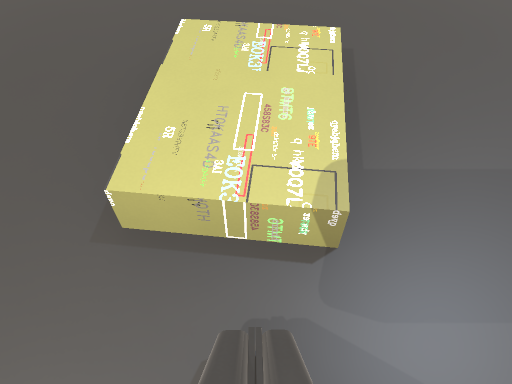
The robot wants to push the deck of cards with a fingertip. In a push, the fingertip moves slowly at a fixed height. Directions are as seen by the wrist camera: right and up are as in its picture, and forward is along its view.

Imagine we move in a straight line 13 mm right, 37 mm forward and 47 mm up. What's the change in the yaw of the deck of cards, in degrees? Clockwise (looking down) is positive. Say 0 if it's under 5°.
-19

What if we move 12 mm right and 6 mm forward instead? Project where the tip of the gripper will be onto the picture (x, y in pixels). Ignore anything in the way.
(309, 339)
